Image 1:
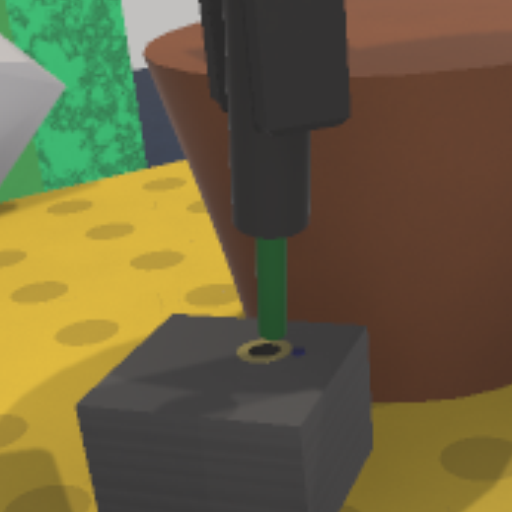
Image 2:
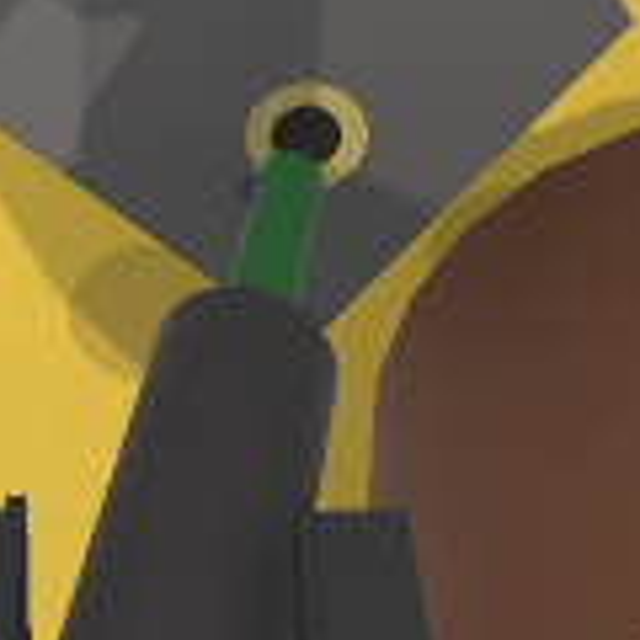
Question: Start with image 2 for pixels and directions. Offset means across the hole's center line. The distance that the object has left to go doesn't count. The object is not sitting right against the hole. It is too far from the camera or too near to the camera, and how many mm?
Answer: Too far from the camera, by 0.9 mm.
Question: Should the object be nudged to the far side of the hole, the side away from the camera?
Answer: No
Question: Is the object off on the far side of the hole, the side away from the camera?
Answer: Yes
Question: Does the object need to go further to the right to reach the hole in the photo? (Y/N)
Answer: Y
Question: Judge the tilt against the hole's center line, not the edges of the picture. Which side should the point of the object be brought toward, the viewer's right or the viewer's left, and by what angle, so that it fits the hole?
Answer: The viewer's left, 12°
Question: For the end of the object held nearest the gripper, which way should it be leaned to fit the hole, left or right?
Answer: right
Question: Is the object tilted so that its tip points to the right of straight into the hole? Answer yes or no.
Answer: yes
